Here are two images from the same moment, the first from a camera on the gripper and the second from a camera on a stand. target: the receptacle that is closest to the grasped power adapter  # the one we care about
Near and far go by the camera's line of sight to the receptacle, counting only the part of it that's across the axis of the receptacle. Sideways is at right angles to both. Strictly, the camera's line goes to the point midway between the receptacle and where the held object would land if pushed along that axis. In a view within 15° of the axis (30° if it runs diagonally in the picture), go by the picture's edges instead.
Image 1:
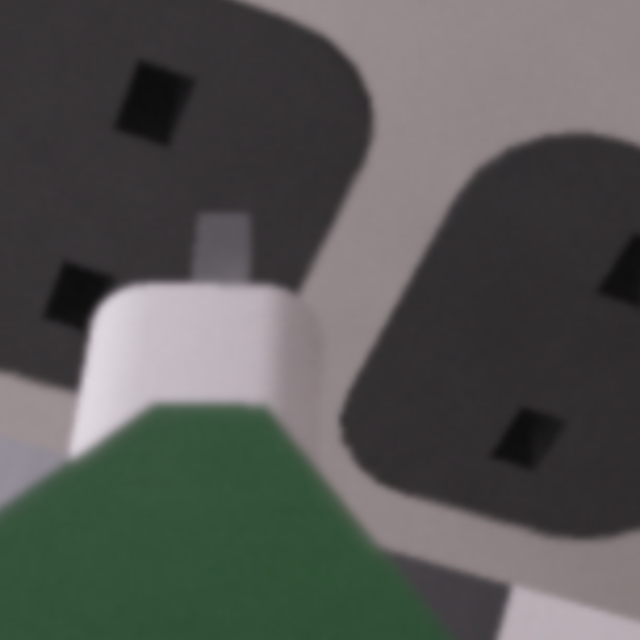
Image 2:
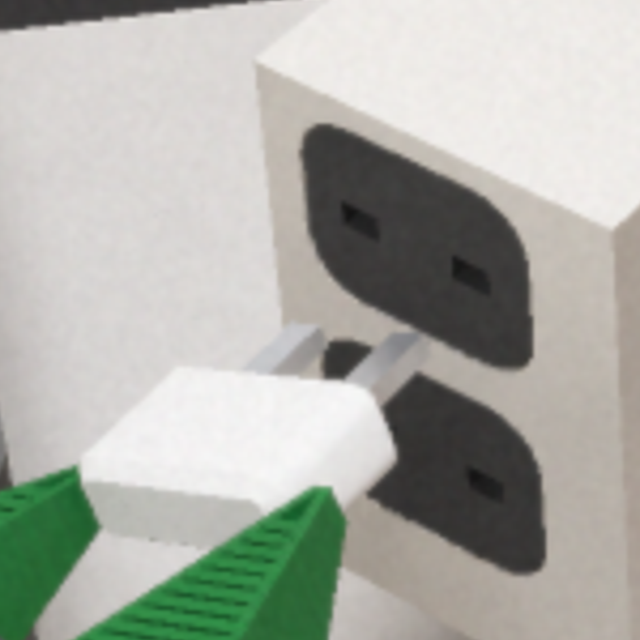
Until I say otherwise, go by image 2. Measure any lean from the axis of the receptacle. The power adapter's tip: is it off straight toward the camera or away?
Away, by 2°.

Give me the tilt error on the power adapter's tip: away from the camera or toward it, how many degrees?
Away from the camera, 2°

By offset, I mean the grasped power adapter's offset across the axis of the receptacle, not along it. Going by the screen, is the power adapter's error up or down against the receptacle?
The error is down on the screen.

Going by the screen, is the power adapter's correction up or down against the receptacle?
The correction is up on the screen.

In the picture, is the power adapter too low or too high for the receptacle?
It's too low in the picture.

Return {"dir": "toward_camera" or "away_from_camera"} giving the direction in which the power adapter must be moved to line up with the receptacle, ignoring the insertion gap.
{"dir": "toward_camera"}

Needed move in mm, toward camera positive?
11.7 mm

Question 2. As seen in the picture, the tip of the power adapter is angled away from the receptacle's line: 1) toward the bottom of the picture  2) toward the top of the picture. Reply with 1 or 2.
2

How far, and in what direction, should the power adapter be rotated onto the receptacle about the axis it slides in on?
21 degrees clockwise

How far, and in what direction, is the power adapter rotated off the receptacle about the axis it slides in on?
21 degrees counterclockwise
